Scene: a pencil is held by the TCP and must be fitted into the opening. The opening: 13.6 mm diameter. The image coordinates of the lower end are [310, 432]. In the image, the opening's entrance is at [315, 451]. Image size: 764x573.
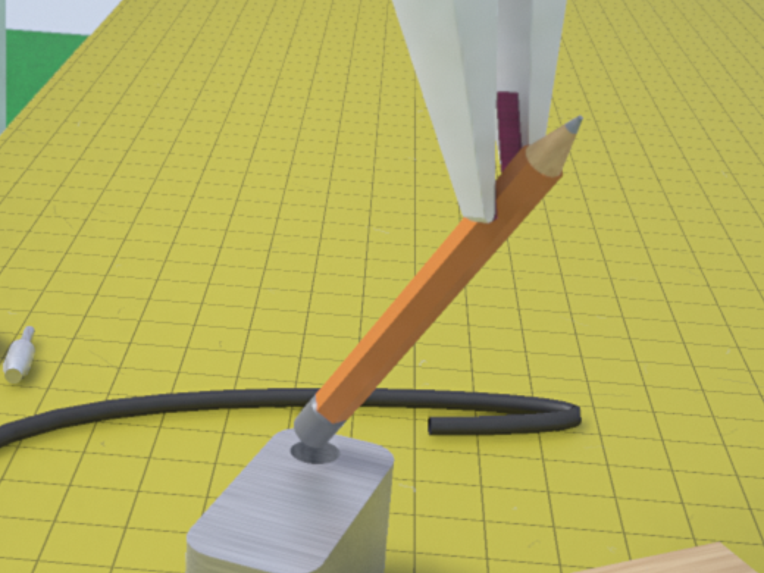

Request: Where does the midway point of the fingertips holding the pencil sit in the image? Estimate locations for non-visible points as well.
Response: [500, 213]
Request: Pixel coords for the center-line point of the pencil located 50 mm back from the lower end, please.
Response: [399, 328]
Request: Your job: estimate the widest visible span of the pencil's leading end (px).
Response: 33 px
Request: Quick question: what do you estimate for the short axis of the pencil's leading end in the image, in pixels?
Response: 24 px
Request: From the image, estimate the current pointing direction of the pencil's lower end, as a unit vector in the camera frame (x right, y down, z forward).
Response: [-0.45, 0.61, 0.65]
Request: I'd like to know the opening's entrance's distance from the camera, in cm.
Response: 42.3 cm
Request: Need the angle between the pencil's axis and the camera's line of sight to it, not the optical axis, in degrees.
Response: 43°
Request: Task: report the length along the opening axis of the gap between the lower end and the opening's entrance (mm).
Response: 6 mm
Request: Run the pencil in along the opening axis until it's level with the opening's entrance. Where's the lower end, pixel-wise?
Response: [308, 453]
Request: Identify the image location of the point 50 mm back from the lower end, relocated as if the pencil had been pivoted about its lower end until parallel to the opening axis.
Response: [321, 259]
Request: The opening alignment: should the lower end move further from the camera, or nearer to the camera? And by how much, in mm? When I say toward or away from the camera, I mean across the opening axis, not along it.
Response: further, 1 mm
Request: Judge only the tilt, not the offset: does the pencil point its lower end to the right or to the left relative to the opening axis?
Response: left
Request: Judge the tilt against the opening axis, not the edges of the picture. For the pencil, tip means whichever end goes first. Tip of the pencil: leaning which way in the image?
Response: Left
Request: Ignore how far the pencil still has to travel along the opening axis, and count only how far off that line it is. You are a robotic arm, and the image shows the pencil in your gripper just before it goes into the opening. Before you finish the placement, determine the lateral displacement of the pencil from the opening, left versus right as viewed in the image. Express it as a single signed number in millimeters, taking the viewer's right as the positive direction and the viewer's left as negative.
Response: -2 mm
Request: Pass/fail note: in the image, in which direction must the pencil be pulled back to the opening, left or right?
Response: Right
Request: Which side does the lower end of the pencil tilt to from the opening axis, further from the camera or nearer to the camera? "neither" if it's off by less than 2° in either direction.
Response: further
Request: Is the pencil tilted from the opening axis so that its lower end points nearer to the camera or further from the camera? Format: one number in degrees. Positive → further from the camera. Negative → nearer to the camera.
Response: 26
